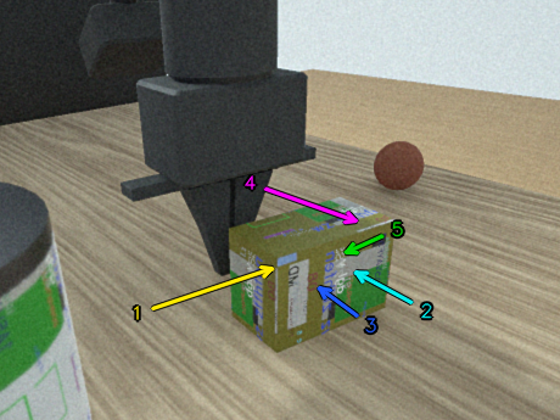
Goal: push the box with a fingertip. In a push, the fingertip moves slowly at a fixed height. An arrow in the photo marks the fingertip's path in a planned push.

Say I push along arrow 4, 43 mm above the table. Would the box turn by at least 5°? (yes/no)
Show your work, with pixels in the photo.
The push goes from [265, 189] to [355, 220].
In the photo, it goes mostly right.
The center of mass is at [310, 269]. Projected to the push's height, it's at [312, 235].
The push's line passes above the center of mass.
Pushing right, above the center of mass, turns it clockwise.
Answer: yes
